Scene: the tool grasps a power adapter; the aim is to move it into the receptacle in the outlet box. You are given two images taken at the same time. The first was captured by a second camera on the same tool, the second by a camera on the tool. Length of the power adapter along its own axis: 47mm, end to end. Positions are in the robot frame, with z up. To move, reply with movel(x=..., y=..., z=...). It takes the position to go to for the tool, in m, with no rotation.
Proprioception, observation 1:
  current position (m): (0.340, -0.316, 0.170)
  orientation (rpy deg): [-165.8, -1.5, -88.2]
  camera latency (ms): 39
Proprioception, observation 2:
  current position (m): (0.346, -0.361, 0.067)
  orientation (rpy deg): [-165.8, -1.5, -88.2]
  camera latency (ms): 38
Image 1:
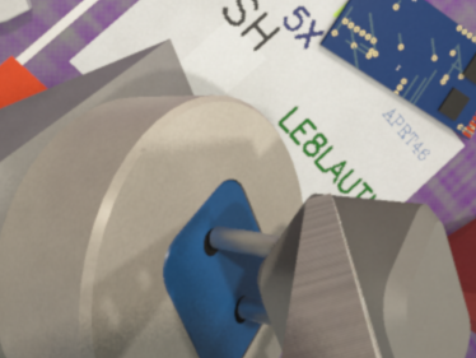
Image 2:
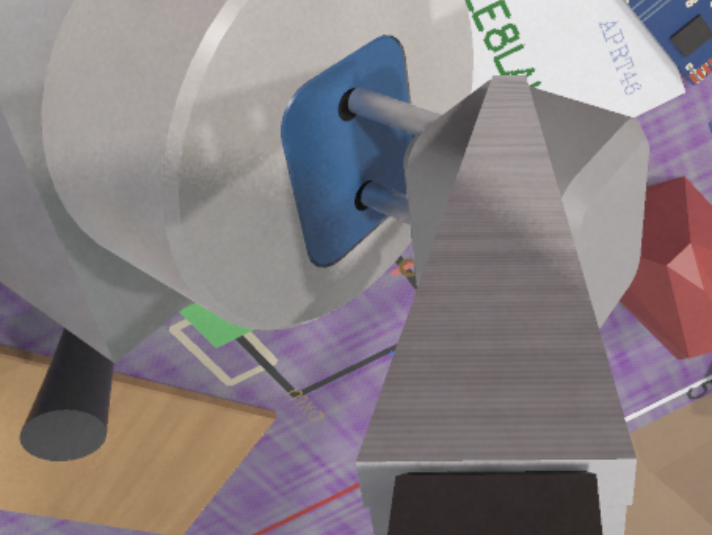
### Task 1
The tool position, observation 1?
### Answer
(0.340, -0.316, 0.170)

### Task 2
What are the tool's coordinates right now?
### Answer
(0.346, -0.361, 0.067)
